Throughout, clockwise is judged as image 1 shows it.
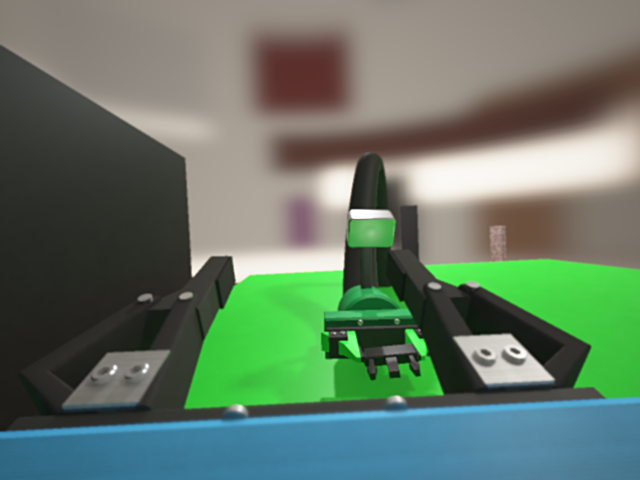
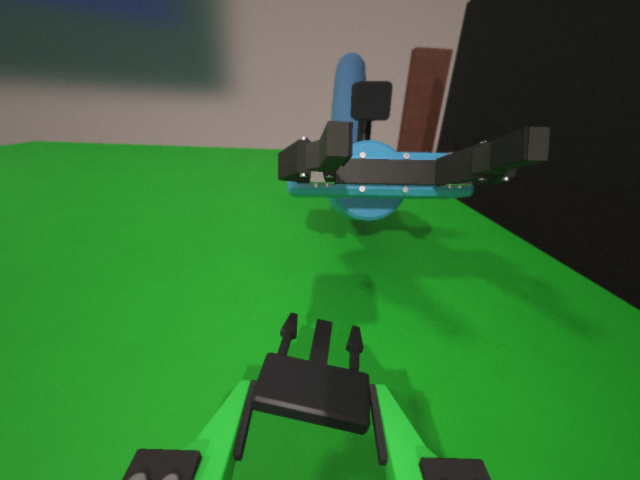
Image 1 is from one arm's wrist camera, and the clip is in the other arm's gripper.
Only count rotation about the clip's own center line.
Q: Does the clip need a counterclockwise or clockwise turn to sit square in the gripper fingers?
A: Clockwise

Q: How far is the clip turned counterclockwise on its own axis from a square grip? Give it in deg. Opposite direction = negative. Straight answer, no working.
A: +6
